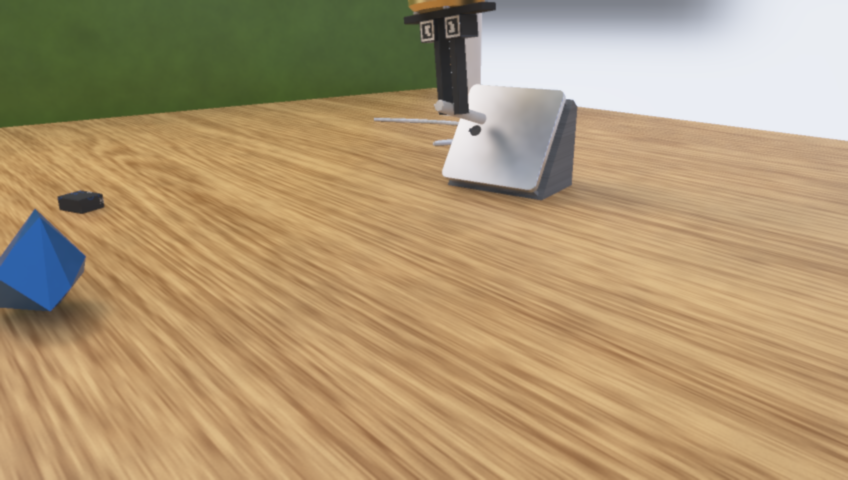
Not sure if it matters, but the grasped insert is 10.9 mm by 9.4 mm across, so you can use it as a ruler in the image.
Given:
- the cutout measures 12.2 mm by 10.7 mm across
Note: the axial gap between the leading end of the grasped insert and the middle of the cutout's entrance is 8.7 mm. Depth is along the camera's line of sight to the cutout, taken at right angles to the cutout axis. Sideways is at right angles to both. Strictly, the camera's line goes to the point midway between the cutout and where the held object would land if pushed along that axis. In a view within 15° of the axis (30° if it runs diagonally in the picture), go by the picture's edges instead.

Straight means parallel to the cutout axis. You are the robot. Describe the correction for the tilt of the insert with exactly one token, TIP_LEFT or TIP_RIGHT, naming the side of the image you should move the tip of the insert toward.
TIP_LEFT

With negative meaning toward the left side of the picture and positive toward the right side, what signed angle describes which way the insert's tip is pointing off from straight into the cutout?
+22°

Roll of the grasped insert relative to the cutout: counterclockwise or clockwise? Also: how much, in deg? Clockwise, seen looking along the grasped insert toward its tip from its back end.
Clockwise, 3 deg

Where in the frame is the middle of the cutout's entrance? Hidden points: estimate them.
(475,130)

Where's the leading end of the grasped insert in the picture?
(482,119)

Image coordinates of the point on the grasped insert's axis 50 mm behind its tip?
(440,106)

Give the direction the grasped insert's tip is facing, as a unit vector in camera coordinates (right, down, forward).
[0.73, 0.08, 0.68]

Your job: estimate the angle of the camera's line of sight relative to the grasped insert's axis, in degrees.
44 deg

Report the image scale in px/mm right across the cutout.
1.2
